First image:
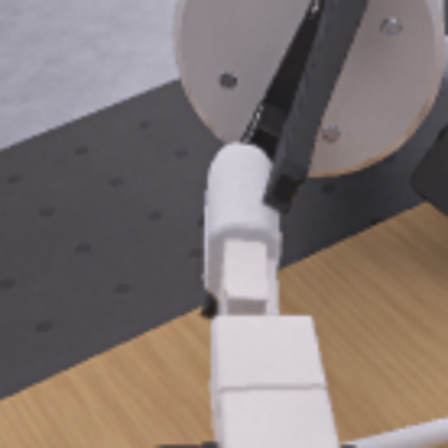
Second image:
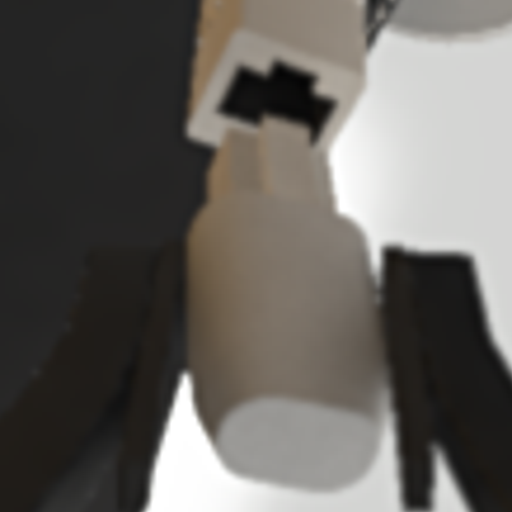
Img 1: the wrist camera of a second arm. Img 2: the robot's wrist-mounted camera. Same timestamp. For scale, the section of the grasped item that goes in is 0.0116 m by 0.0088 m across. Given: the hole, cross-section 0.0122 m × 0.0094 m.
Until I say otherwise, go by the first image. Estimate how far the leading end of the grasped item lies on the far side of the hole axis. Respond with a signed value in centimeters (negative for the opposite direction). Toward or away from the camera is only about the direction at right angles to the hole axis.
-0.05
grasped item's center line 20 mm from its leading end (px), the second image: [281, 277]
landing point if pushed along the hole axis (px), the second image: [271, 121]
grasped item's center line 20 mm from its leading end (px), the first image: [241, 248]
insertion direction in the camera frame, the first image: [0.17, 0.66, -0.73]
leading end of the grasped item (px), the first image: [243, 324]
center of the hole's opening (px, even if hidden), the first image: [260, 355]
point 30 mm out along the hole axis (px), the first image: [244, 247]
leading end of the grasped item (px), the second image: [269, 162]
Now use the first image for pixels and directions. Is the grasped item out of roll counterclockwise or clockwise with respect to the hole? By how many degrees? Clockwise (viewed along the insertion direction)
counterclockwise, 4°
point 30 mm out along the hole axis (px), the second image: [270, 284]
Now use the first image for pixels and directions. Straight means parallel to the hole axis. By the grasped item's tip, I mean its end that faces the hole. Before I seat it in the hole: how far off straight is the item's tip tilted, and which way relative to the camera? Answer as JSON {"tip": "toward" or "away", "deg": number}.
{"tip": "away", "deg": 3}
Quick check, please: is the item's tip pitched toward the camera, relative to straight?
No
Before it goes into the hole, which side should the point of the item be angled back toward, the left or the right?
It should be angled back toward the right.
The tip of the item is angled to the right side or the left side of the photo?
It is angled to the left side.
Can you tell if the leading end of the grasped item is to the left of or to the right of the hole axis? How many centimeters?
left, 0.20 cm
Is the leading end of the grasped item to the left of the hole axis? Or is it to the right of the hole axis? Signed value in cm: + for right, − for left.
-0.20
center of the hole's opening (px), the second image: [277, 107]
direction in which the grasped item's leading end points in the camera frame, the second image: [-0.16, -0.57, 0.81]
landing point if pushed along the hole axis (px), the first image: [247, 354]
